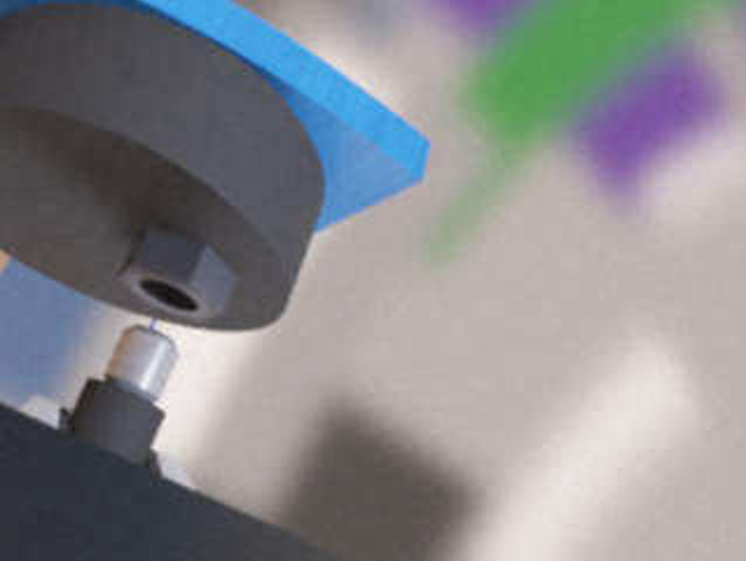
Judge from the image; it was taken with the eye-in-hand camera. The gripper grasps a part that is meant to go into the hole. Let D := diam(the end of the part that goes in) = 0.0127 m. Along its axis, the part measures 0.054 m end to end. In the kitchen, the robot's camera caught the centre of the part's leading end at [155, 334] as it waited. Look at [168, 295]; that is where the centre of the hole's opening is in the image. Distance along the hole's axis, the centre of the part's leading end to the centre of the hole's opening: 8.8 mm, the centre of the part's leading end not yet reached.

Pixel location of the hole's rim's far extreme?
[164, 304]

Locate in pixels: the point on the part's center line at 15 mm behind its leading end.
[124, 400]

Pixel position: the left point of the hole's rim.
[138, 282]

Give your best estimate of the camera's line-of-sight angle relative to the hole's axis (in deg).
71 degrees

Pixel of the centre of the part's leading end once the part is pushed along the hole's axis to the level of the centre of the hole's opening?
[171, 297]

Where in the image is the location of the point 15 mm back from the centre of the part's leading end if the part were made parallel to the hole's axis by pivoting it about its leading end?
[125, 401]

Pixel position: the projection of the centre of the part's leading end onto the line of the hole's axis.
[151, 332]

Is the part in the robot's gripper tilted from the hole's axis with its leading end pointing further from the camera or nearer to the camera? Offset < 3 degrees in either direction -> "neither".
neither

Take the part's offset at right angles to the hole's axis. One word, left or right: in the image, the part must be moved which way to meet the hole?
left
